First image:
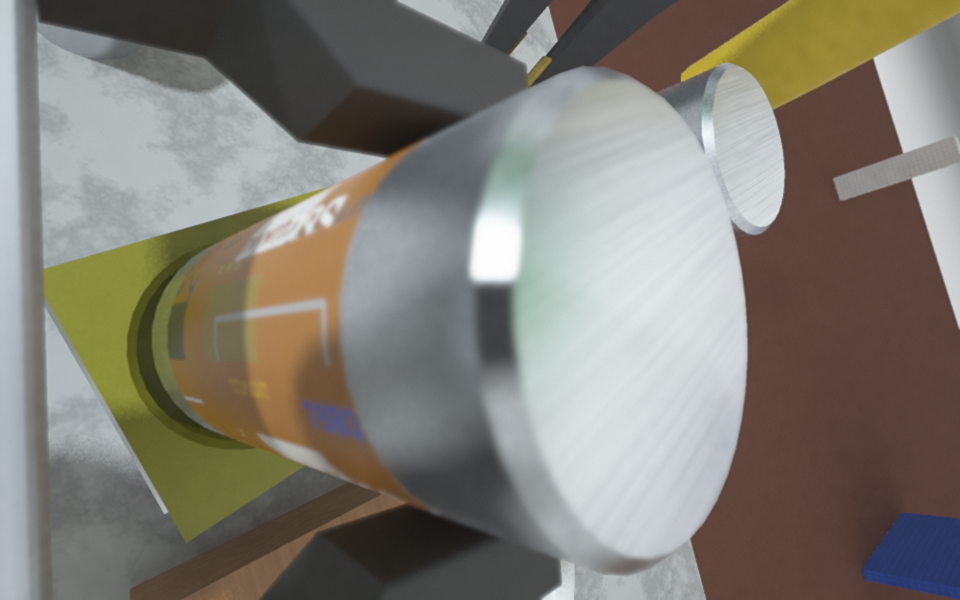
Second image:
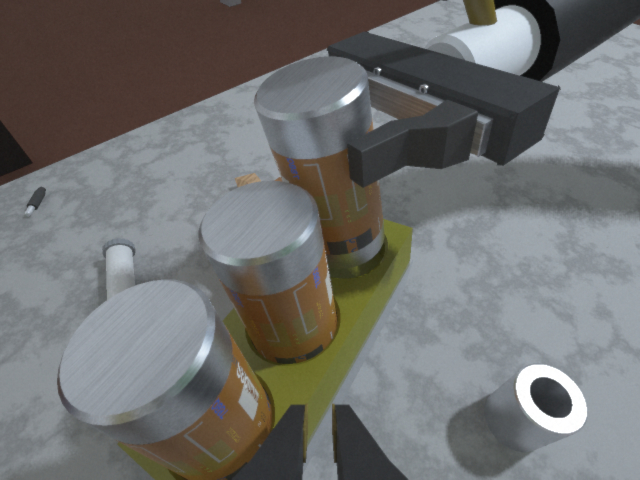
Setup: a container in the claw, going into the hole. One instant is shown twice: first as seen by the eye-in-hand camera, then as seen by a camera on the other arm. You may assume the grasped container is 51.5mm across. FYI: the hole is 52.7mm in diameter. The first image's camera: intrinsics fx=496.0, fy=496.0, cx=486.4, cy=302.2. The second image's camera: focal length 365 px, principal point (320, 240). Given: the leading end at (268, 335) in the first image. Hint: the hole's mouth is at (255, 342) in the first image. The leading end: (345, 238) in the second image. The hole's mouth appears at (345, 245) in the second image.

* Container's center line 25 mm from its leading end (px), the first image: (311, 333)
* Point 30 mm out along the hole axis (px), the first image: (291, 341)
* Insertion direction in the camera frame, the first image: [-0.63, 0.07, 0.77]
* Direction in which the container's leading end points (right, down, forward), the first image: [-0.70, 0.07, 0.71]
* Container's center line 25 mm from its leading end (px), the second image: (339, 212)
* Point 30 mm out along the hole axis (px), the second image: (342, 213)
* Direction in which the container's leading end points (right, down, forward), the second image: [0.20, 0.63, 0.75]
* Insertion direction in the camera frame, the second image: [0.13, 0.68, 0.72]
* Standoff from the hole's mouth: 9.1 mm
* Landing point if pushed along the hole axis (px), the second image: (346, 247)
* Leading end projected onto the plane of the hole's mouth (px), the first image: (258, 336)
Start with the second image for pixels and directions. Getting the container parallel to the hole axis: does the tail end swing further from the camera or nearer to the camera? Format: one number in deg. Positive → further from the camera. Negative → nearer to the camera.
2.9
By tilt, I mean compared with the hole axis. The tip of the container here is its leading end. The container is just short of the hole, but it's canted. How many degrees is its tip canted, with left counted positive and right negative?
-4.6°
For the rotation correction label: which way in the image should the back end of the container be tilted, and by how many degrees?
Right, 4.6°
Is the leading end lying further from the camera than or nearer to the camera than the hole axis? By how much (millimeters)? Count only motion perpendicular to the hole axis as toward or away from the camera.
1.8 mm nearer
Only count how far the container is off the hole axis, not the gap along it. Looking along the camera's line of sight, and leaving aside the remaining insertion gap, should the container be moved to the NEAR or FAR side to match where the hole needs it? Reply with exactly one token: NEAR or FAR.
FAR
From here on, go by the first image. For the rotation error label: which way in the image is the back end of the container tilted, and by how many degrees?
Right, 5.4°
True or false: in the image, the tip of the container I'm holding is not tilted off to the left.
False
